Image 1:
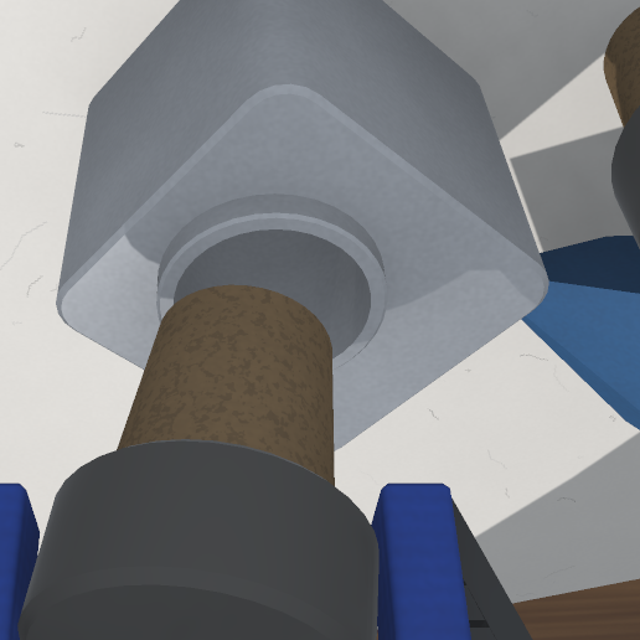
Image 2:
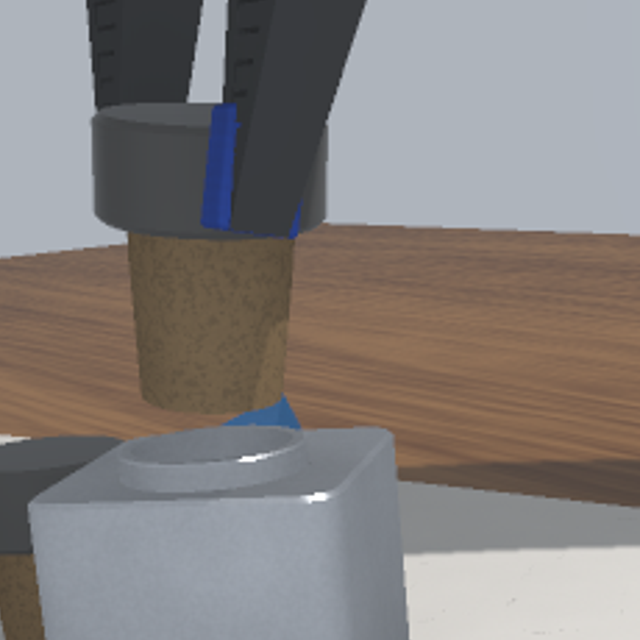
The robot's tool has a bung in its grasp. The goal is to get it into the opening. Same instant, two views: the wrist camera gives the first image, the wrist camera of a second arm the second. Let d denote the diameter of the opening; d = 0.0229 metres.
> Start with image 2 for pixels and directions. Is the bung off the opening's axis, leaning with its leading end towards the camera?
no
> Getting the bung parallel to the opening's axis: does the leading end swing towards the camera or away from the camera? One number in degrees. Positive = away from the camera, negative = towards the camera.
-6.2
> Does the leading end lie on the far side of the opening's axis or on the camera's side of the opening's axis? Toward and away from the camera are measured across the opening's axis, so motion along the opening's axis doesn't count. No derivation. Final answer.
camera's side
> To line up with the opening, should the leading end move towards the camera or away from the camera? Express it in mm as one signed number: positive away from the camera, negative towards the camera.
+3
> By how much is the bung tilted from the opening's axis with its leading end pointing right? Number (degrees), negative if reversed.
-5.4
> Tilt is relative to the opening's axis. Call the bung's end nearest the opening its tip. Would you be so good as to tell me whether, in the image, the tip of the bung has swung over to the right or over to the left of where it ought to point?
It has swung 5.4° over to the left.
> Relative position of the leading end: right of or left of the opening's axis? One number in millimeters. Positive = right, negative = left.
+1
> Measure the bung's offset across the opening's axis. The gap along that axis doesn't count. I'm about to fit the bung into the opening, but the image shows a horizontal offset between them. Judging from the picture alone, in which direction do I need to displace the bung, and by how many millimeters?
Left, 1 mm.
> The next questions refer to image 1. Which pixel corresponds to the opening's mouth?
(271, 307)
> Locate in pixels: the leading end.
(244, 348)
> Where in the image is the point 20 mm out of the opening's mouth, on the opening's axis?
(279, 439)
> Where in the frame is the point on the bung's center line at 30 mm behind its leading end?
(205, 590)
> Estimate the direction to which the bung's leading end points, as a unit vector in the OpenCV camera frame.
[0.14, -0.68, 0.72]
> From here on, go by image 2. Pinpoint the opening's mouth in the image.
(212, 443)
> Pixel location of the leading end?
(212, 394)
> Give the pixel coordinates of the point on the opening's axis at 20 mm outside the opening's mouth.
(197, 303)
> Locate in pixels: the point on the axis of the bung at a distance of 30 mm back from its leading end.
(211, 177)
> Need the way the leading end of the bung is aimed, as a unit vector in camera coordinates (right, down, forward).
[-0.05, 0.95, 0.32]
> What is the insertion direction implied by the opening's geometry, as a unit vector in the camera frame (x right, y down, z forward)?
[0.07, 0.97, 0.24]
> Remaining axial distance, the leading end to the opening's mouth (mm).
8 mm
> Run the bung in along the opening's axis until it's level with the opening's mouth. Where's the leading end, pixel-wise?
(218, 447)
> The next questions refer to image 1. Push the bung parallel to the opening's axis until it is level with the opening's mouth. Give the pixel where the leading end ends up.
(242, 303)
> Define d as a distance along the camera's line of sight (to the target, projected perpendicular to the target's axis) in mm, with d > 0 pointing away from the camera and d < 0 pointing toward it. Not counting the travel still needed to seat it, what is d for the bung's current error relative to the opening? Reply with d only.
-1
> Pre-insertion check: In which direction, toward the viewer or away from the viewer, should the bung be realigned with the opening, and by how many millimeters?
Away from the viewer, 1 mm
